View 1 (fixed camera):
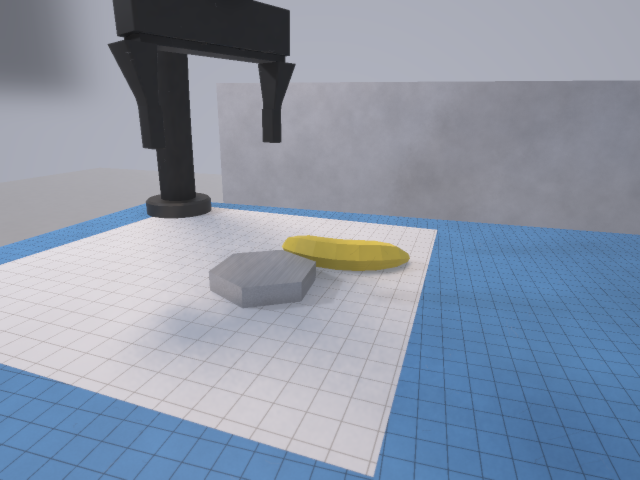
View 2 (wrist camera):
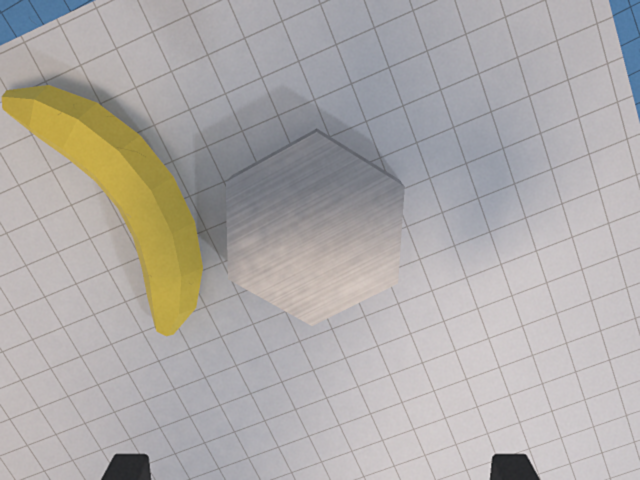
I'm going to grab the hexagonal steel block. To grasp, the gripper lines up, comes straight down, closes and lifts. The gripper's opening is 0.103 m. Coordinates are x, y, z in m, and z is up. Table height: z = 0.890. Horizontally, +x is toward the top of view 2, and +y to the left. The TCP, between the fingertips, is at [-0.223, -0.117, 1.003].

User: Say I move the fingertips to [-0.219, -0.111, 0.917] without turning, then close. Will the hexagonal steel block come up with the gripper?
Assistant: No
